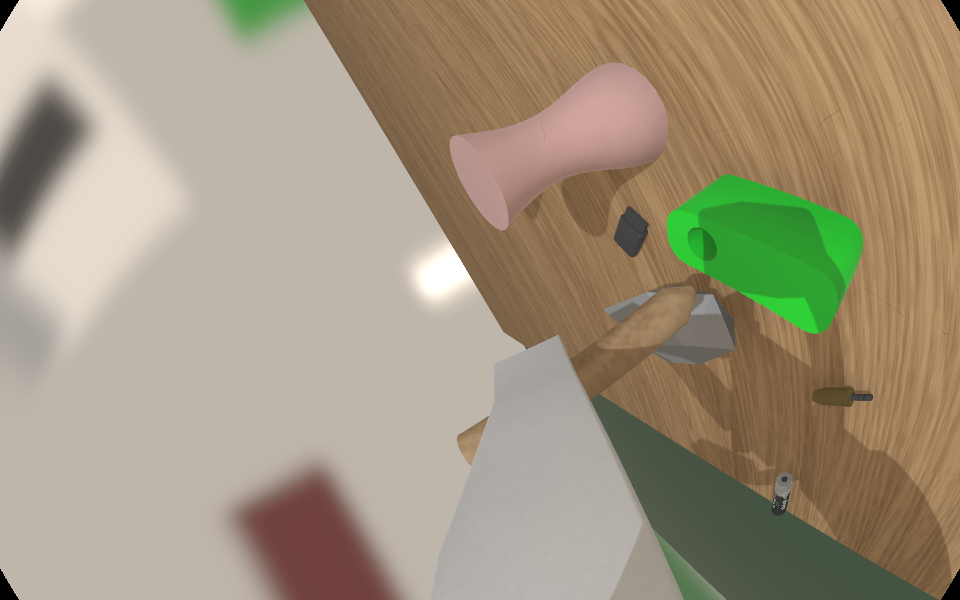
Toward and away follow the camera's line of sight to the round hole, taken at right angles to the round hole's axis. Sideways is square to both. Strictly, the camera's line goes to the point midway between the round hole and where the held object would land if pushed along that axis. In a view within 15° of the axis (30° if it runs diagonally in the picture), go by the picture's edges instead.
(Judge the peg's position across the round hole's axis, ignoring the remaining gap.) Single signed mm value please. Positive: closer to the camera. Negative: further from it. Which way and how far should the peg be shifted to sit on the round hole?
-7.4
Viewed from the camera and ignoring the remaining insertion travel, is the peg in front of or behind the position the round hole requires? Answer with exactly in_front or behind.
in_front
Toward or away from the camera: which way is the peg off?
Toward the camera
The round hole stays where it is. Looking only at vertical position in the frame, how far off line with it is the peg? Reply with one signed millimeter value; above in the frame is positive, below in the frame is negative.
-10.8 mm
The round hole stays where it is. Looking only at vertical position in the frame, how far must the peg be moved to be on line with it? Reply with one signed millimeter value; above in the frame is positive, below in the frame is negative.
+10.8 mm
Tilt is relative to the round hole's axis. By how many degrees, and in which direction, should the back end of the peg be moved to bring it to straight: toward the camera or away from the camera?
13°, toward the camera
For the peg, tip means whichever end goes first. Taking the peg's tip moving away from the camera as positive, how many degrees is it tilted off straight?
-13°
